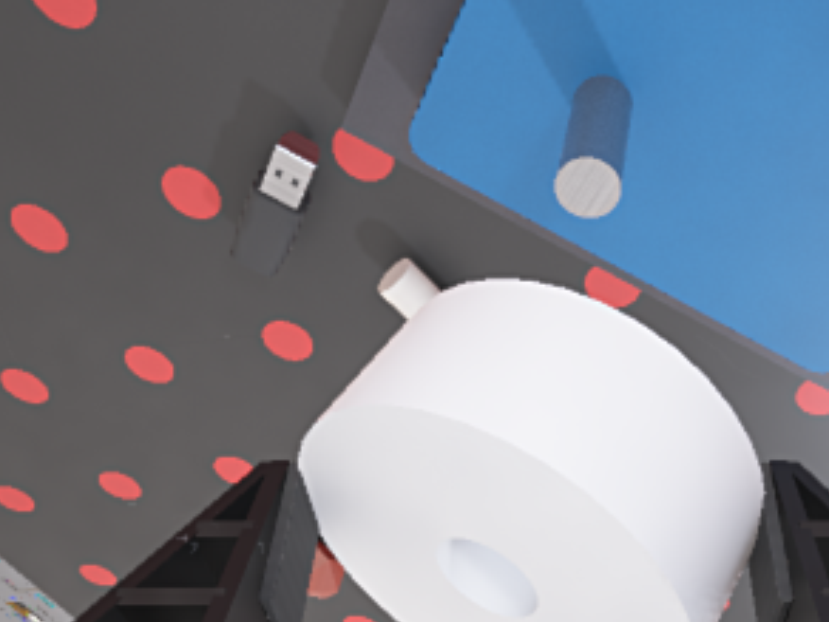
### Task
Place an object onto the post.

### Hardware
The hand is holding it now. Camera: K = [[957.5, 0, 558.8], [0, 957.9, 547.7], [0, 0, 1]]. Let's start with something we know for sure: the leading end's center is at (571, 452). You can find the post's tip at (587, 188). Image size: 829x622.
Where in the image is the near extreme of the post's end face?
(592, 158)
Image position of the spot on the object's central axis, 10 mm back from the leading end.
(527, 518)
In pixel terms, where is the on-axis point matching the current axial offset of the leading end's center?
(532, 500)
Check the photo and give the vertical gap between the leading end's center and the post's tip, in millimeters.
63
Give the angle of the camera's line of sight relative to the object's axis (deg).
53
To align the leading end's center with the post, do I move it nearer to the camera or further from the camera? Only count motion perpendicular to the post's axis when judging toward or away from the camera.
Further
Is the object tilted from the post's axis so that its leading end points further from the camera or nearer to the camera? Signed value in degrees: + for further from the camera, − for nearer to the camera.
-3
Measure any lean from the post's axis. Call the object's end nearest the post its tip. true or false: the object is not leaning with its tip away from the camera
true
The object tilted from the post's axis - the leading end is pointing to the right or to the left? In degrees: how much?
20 degrees right
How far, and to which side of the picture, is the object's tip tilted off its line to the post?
20° to the right
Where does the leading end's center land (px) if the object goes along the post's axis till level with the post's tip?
(619, 137)
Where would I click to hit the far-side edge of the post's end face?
(583, 217)
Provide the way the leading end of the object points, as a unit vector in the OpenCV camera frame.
[0.46, -0.72, 0.52]
